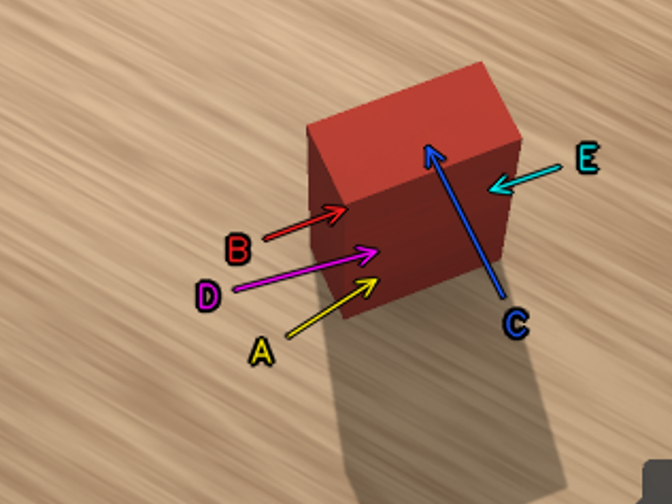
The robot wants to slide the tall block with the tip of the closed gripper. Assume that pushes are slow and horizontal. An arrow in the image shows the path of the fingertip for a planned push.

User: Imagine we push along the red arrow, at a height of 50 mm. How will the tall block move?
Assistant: It slides along with almost no turn.
